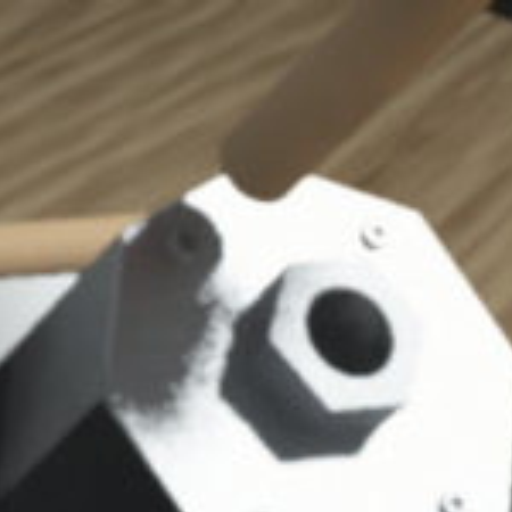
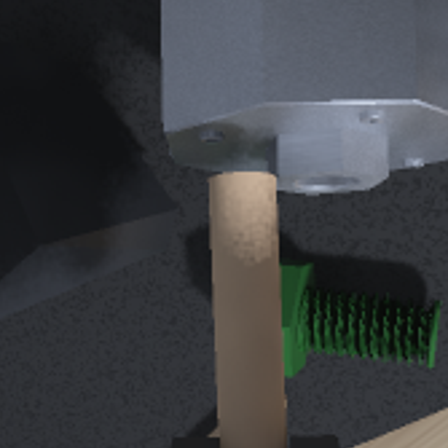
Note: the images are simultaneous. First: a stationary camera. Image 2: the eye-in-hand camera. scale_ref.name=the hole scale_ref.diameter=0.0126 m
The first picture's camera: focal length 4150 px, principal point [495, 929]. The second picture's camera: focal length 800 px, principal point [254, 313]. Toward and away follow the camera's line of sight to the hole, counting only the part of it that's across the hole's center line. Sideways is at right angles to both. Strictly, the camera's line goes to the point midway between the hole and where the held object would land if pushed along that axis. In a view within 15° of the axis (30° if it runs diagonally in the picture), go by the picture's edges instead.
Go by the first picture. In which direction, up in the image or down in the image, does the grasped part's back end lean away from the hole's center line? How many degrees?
1 degree down

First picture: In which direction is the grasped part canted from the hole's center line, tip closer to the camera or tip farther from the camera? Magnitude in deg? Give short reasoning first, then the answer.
If it were straight, the grasped part would be seen about 38° from end-on
It's seen about 38° from end-on
Its back end leans 38 - 38 = 0°
=> 0 degrees

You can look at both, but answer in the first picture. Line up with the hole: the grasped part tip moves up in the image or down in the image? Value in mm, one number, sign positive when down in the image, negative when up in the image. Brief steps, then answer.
Tip at [258, 165], hole at [350, 332]
Gap along the axis ≈ 2.5 mm
Pushed straight in, it lands at [249, 173]
Its miss has a component of 183.4 px up in the image
Scale that way ≈ 7.68 px/mm
Offset = 183.4 / 7.68 = 23.9 mm
=> 23.9
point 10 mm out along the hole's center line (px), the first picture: [384, 300]
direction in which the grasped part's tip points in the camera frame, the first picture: [-0.49, 0.29, 0.82]
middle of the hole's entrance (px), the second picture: [326, 183]
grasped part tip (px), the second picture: [242, 178]
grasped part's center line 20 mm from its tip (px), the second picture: [246, 296]
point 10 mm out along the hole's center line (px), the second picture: [327, 234]
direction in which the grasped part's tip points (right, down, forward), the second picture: [-0.04, -1.00, 0.03]
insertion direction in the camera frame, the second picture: [-0.02, -1.00, 0.03]
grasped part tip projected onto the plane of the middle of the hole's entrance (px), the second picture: [241, 164]
